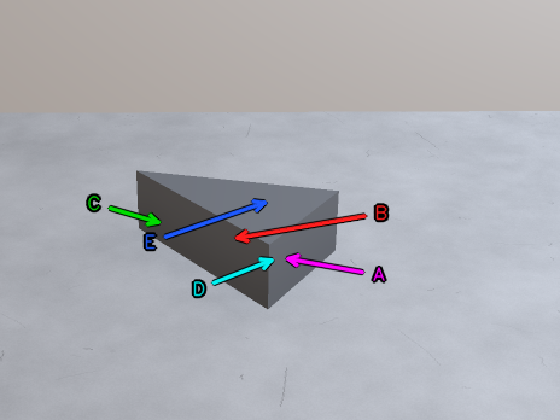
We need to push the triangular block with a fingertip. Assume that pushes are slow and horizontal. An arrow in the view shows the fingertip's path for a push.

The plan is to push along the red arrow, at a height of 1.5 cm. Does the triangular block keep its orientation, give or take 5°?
No
